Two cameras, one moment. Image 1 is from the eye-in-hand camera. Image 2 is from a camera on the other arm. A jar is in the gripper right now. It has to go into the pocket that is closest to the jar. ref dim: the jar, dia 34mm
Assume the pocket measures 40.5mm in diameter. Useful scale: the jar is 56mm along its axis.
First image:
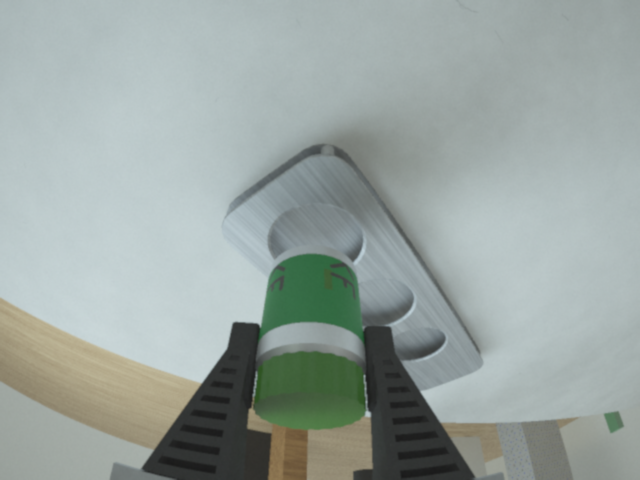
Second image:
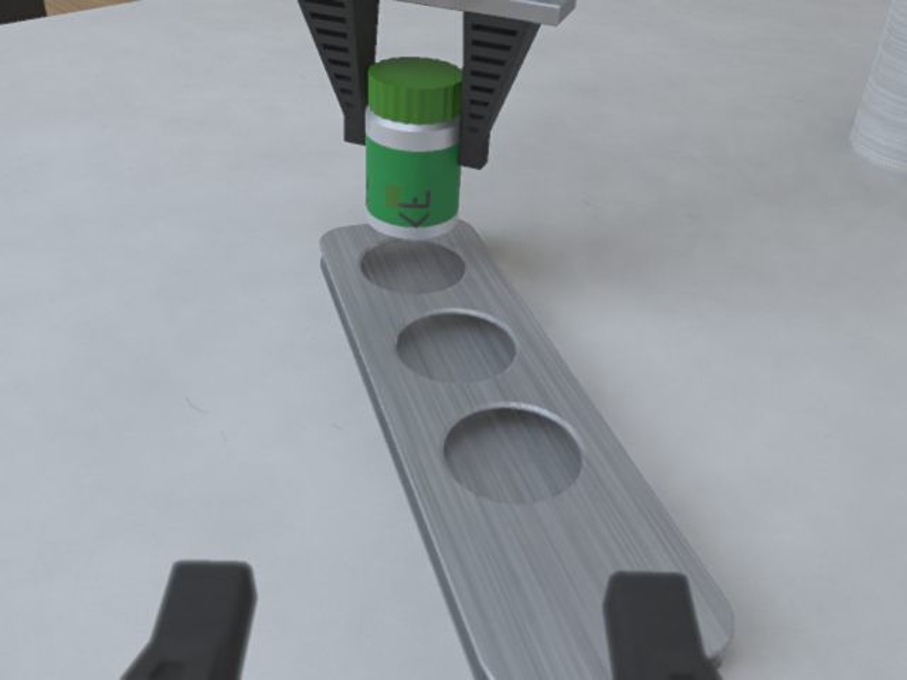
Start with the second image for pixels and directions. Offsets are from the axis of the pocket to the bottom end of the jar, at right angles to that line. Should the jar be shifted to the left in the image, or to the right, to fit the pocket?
It should be shifted to the right.
